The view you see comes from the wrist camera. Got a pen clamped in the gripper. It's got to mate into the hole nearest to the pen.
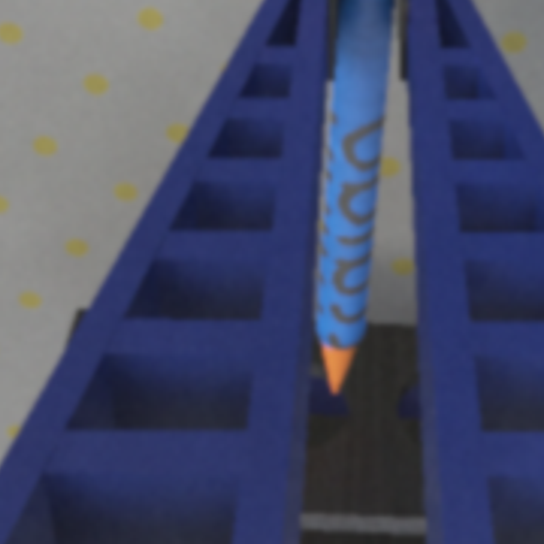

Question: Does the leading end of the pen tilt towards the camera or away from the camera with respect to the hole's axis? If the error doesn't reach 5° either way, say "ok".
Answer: ok
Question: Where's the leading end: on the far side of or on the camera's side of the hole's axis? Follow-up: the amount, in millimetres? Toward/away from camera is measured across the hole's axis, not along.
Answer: 0 mm
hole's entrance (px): x=303, y=403
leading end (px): x=335, y=390
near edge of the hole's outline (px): x=299, y=448
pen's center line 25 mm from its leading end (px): x=344, y=274
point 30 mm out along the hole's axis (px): x=312, y=265
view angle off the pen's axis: 38°
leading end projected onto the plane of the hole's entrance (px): x=333, y=408
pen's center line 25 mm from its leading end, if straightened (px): x=344, y=274
